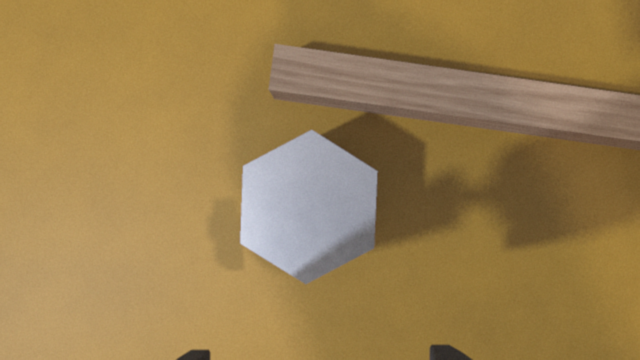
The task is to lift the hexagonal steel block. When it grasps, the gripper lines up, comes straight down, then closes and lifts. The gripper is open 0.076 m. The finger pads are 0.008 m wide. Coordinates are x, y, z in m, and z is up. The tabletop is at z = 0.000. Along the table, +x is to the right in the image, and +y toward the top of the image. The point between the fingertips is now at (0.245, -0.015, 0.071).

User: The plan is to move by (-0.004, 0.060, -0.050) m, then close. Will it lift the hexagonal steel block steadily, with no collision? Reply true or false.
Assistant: true
